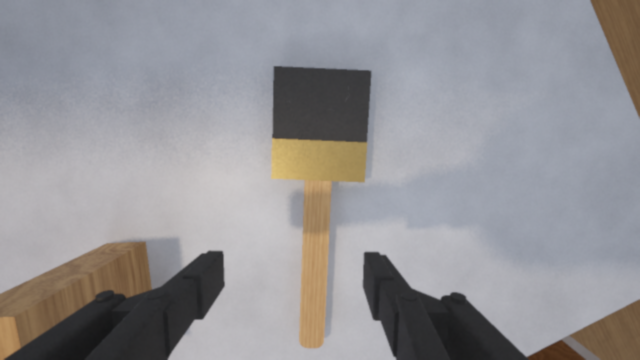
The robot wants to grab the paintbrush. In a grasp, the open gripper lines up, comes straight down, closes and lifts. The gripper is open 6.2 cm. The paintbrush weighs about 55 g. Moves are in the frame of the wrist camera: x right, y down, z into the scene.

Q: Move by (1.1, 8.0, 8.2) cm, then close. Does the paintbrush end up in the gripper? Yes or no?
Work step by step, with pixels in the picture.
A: Open fingertips: (277, 341) and (361, 342)
Their height above the table: 0.5 cm
Way in: clear.
The fingers overlap it by 0.7 cm from their tips.
Width at the pads: 1.7 cm
Once gripped, the pads press on it head-on.
Weight: about 55 g
Center of mass: (318, 178), 12.0 cm horizontally from the middle of where it's gripped
The pads can hold that.
Answer: Yes
